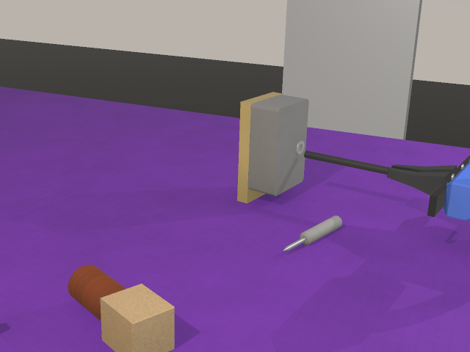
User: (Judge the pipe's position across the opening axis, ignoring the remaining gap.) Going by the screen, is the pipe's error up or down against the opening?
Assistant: The error is down on the screen.
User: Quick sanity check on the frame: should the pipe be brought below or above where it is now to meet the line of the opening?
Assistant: Above
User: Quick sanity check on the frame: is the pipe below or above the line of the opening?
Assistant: Below
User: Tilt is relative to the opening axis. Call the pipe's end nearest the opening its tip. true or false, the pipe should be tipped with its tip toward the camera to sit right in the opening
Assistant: false
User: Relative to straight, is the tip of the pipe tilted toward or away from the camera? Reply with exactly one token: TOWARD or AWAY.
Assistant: TOWARD
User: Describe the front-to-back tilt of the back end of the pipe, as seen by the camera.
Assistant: Leaning away from the camera
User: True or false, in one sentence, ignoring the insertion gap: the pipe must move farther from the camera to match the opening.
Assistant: False, it must not move farther from the camera.
